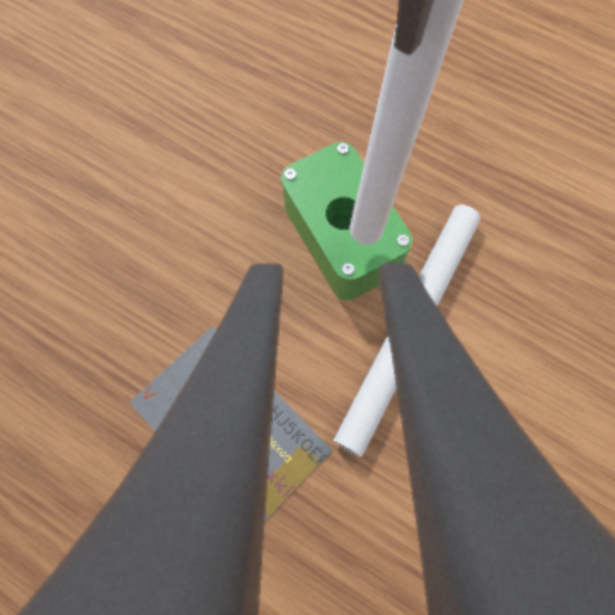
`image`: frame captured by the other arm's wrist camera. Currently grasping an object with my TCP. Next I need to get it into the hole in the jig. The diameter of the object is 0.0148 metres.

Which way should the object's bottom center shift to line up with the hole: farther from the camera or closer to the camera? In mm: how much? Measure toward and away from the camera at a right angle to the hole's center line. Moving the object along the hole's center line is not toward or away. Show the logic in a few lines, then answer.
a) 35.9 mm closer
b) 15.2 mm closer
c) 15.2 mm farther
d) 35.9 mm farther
Bottom at (366, 229), hole at (343, 213)
Gap along the axis ≈ 17.5 mm
Pushed straight in, it lands at (363, 244)
Its miss has a component of 28.9 px closer to the camera
Scale that way ≈ 1.9 px/mm
Offset = 28.9 / 1.9 = 15.2 mm
Answer: c
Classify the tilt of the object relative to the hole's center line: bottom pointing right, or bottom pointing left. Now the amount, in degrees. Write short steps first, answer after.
Bottom at (366, 229)
50 mm back along its center line: (383, 170)
If it were straight, that would be at (376, 174)
The difference has a component of 6.3 px right
At about 2.71 px/mm, that's 6.3 / 2.71 = 2.3 mm
Its back end leans asin(2.3 / 50) = 3° that way, so its bottom points left
Answer: 3° left
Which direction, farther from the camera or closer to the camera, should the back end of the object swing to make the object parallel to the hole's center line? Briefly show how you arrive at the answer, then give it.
Bottom at (366, 229)
50 mm back along its center line: (383, 170)
If it were straight, that would be at (376, 174)
The difference has a component of 4.6 px farther from the camera
At about 2.38 px/mm, that's 4.6 / 2.38 = 1.9 mm
Its back end leans asin(1.9 / 50) = 2° that way, so its bottom points closer to the camera
Answer: Closer
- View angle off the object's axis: 27°
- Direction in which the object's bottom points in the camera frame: [-0.05, 0.37, 0.93]
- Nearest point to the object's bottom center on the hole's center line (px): (345, 196)
